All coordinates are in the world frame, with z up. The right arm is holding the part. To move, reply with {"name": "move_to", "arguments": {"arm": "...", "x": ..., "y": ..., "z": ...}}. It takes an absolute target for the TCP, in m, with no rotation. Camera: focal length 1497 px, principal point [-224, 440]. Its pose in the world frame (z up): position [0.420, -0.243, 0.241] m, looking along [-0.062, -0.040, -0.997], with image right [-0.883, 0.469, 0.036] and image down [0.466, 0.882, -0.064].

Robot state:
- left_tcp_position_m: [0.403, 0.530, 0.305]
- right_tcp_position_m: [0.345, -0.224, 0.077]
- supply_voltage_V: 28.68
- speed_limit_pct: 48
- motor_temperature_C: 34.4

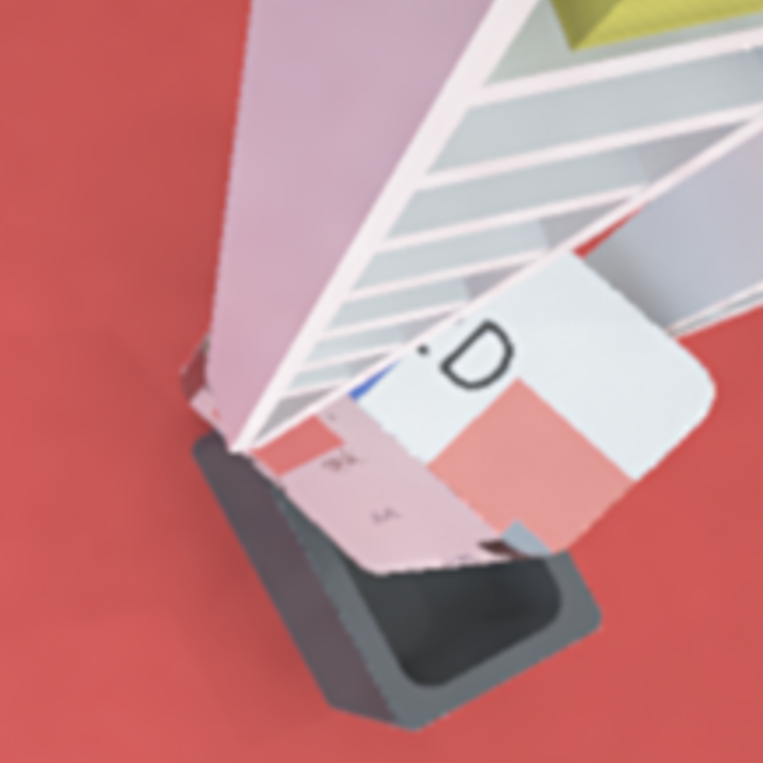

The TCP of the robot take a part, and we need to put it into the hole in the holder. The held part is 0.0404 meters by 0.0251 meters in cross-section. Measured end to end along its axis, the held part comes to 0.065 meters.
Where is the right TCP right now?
[0.345, -0.224, 0.077]
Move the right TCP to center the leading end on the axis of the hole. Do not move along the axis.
{"name": "move_to", "arguments": {"arm": "right", "x": 0.338, "y": -0.203, "z": 0.077}}
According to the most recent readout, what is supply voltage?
28.68 V
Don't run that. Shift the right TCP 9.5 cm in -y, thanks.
{"name": "move_to", "arguments": {"arm": "right", "x": 0.345, "y": -0.319, "z": 0.077}}
